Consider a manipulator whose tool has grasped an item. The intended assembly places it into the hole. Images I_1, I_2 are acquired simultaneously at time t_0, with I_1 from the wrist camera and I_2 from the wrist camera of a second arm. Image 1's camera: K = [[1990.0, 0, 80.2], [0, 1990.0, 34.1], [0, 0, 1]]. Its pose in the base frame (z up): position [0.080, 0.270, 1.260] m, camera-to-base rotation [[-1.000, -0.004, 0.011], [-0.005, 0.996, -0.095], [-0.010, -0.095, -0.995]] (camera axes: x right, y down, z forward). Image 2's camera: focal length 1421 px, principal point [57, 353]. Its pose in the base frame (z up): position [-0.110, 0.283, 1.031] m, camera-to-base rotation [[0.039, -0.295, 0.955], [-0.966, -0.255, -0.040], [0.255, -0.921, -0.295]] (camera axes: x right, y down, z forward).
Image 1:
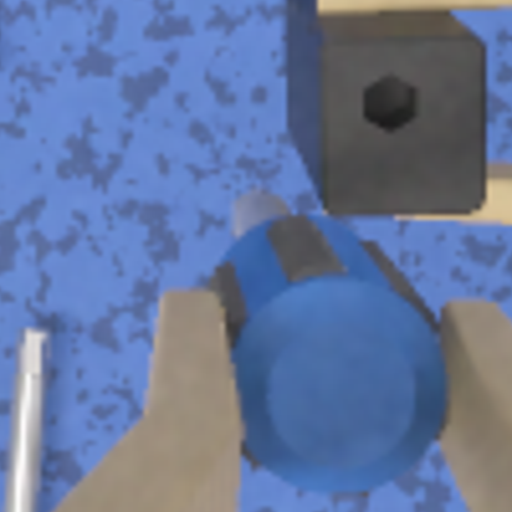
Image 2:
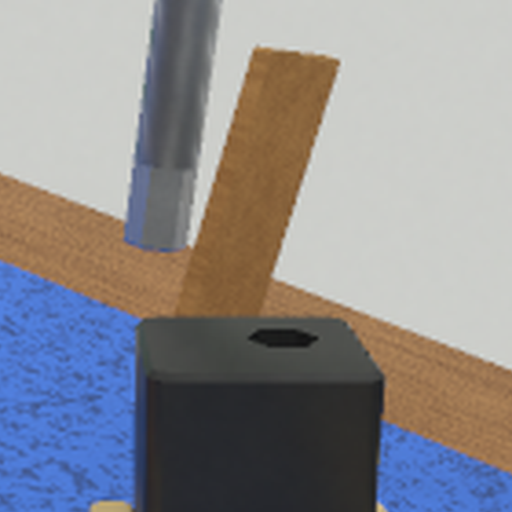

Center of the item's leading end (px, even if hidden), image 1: [258, 214]
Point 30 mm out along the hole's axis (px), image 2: [296, 61]

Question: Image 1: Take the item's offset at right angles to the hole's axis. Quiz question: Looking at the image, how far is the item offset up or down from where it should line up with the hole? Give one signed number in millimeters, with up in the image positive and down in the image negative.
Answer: -14 mm

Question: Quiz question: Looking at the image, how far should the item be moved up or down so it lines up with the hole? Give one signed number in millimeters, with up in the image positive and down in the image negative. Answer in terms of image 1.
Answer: +14 mm
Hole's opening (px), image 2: [282, 338]

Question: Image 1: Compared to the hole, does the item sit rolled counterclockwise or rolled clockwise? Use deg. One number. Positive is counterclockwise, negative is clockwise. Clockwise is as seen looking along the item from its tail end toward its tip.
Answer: 0

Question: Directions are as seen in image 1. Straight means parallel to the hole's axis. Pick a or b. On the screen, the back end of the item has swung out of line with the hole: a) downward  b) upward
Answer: b

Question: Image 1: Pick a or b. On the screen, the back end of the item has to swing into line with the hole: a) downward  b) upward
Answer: a
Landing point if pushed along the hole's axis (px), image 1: [255, 202]

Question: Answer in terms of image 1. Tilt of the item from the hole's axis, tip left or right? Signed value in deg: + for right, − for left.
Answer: 1
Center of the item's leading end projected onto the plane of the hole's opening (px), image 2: [153, 295]
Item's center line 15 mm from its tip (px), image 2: [171, 122]
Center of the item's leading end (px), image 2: [154, 246]
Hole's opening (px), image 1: [389, 103]

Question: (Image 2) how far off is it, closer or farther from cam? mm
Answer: farther, 17 mm

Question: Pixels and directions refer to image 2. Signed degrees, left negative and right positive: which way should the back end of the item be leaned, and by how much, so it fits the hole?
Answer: -6°
